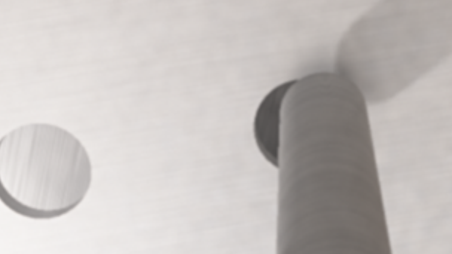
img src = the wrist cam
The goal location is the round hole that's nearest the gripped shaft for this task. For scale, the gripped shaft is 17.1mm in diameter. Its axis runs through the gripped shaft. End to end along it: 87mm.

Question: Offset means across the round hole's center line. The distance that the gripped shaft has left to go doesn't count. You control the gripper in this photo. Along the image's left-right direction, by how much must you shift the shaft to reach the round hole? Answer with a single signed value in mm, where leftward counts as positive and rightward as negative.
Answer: +4.2 mm
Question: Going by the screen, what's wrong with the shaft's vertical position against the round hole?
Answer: It's high
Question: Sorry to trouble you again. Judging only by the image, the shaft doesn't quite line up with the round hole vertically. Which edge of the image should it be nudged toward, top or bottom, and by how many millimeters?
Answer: Bottom, 5.1 mm
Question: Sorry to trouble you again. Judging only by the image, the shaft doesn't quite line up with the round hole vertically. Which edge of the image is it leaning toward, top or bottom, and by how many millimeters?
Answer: Top, 5.1 mm
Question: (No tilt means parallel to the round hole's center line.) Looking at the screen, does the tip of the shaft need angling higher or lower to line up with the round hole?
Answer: Lower
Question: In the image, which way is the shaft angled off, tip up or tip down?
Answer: Tip up
